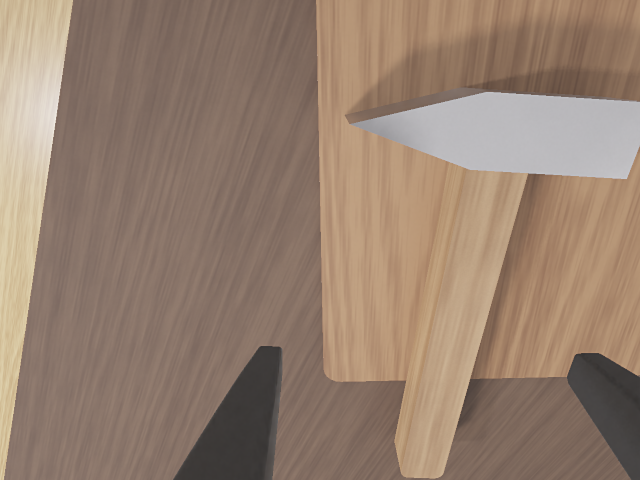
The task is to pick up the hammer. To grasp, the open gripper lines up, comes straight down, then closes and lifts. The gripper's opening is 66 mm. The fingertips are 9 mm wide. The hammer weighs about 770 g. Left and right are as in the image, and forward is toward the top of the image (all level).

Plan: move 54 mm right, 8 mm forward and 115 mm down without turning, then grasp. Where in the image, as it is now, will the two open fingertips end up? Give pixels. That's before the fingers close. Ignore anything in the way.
(410, 183) and (545, 187)

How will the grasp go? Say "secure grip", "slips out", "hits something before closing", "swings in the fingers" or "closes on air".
secure grip
